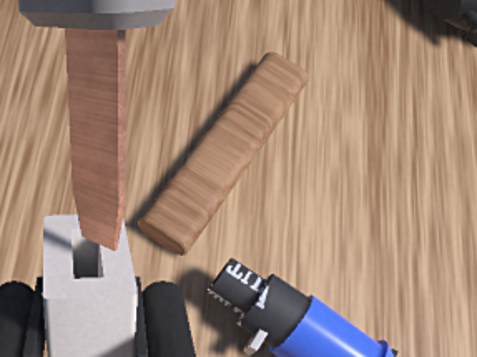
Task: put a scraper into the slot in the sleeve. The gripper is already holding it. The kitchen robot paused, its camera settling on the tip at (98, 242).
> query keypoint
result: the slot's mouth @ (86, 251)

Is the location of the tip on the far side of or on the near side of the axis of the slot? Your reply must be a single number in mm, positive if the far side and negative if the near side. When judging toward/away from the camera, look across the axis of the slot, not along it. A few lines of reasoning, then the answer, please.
Tip at (98, 242), slot at (86, 251)
Gap along the axis ≈ 3.1 mm
Pushed straight in, it lands at (98, 258)
Its miss has a component of 6.4 px to the near side
Scale that way ≈ 3.36 px/mm
Offset = 6.4 / 3.36 = 1.9 mm
=> -1.9
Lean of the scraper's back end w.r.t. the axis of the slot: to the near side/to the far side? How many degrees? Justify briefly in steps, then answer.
If it were straight, the scraper would be seen about 56° from end-on
It's seen about 66° from end-on
Its back end leans 66 - 56 = 10° to the far side, so its tip points to the near side
=> Far side, 10 degrees
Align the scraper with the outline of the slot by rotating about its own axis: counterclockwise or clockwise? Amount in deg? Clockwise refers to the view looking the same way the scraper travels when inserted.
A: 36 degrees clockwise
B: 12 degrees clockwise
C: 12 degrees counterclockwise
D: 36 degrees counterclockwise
A
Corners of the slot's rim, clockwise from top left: (70, 228), (97, 227), (103, 277), (73, 278)
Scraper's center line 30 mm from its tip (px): (94, 47)
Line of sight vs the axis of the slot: 56 degrees
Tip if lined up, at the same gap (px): (86, 236)
